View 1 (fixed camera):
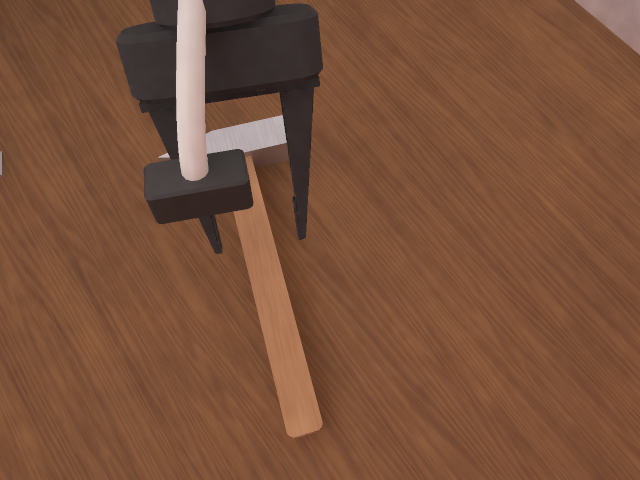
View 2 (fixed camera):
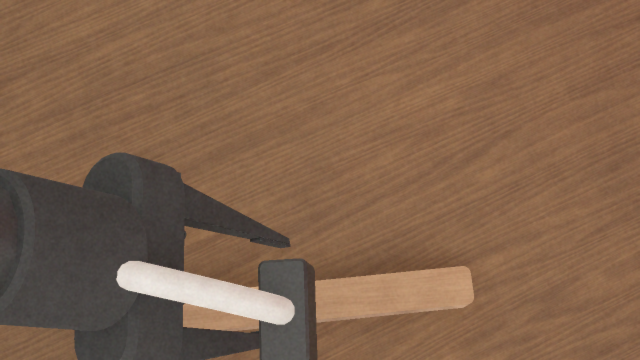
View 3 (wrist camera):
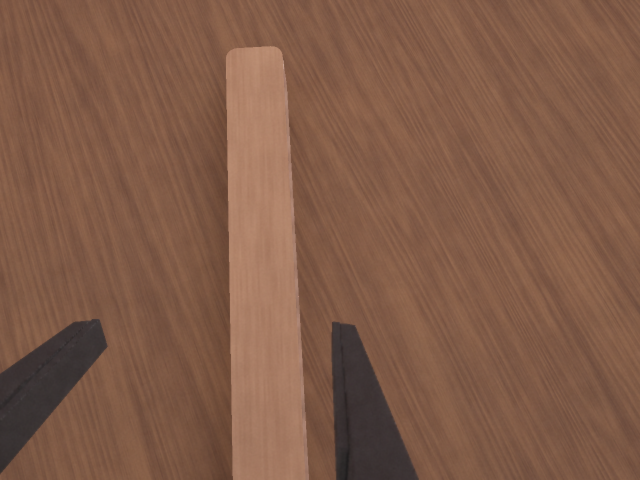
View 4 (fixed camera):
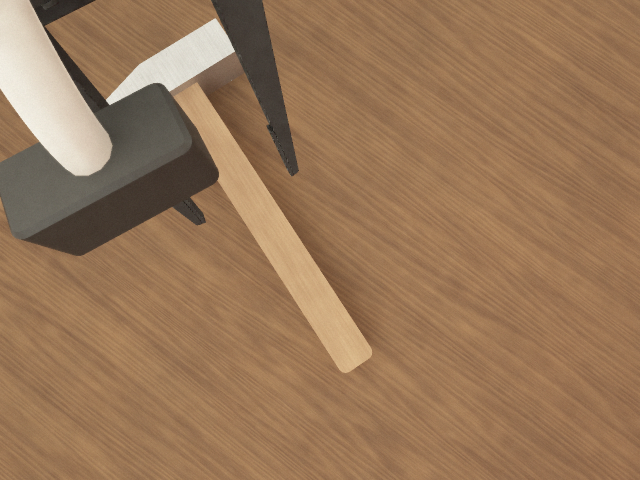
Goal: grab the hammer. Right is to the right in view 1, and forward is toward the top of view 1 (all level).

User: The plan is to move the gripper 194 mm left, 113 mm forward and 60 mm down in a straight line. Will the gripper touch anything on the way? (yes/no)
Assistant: no
